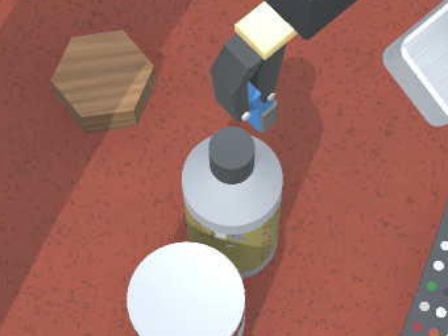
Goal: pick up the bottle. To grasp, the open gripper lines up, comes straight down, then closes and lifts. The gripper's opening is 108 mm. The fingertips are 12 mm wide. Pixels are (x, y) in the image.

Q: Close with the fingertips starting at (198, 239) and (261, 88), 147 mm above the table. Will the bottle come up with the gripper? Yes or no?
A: Yes
